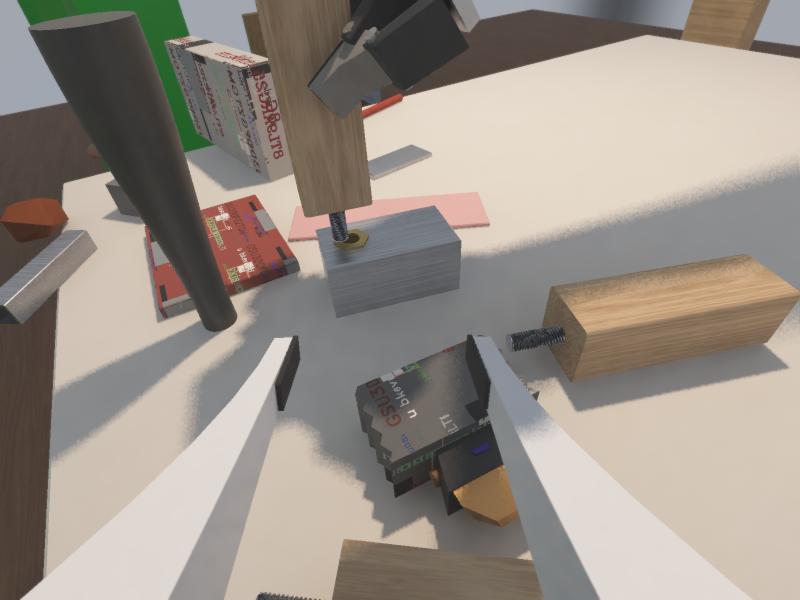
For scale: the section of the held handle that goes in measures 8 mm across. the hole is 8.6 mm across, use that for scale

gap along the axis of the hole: 2.0 mm
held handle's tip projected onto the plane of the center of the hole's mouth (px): (341, 241)
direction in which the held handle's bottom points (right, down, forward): [0.07, 0.75, 0.66]
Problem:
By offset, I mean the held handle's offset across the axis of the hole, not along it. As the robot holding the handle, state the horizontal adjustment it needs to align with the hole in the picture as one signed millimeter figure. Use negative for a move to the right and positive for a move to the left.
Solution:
-4.9 mm
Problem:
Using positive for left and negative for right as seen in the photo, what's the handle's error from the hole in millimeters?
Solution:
+4.9 mm
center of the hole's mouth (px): (351, 238)
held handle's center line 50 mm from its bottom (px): (323, 136)
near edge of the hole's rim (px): (351, 242)
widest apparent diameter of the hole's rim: 17 px
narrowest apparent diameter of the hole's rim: 9 px
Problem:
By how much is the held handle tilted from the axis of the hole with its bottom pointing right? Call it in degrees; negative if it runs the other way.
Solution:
0
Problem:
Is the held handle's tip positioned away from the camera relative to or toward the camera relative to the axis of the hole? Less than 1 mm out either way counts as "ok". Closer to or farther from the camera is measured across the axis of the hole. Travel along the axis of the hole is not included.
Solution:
toward
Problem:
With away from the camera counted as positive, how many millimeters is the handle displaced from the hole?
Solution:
-1.7 mm
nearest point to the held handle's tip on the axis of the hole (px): (350, 234)
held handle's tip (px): (340, 238)
